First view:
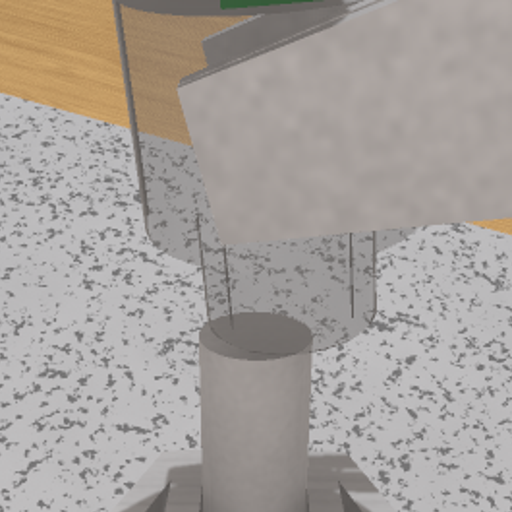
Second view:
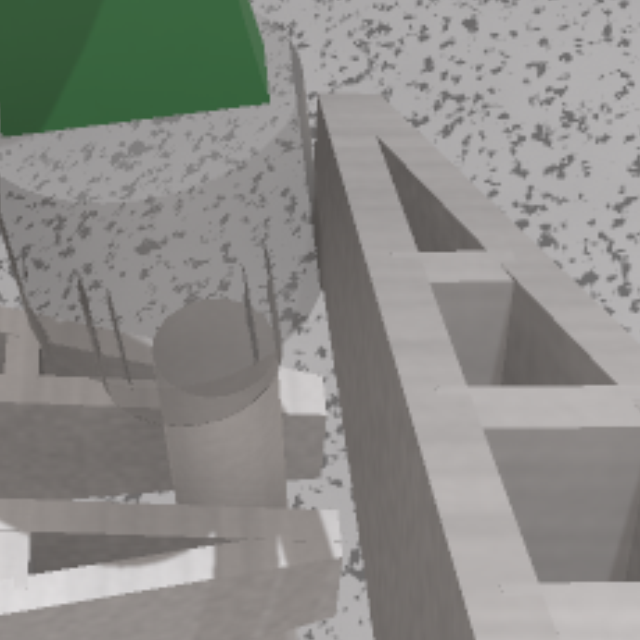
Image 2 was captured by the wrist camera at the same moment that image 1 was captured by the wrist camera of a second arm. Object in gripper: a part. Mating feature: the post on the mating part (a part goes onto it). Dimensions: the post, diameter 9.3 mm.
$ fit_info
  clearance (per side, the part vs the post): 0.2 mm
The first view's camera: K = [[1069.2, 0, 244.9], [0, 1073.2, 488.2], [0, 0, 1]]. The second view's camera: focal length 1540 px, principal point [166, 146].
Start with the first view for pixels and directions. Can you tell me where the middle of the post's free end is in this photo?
[255, 335]
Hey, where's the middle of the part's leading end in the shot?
[291, 314]
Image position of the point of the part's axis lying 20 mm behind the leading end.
[275, 49]
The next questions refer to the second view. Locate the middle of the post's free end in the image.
[214, 346]
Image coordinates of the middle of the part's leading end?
[191, 357]
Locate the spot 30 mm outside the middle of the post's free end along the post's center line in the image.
[178, 41]
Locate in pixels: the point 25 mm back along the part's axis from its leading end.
[133, 85]
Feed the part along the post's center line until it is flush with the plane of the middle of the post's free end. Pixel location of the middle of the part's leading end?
[194, 378]
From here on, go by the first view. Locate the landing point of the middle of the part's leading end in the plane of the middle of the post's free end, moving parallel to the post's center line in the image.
[290, 343]
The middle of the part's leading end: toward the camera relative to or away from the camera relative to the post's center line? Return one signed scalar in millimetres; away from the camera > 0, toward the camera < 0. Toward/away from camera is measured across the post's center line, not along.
-1.5
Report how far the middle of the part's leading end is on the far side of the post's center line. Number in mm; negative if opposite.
-1.5
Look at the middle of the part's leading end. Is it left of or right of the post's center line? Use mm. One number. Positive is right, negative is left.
+2.9
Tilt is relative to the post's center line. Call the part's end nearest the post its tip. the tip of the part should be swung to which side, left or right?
left
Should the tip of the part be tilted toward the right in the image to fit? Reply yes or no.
no
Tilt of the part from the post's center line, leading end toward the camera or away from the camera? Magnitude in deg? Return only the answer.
away, 3°
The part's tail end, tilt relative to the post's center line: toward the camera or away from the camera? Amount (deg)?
toward, 3°
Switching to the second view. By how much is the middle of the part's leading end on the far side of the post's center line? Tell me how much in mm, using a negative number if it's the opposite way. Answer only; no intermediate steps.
-2.7
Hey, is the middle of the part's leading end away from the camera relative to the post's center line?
no
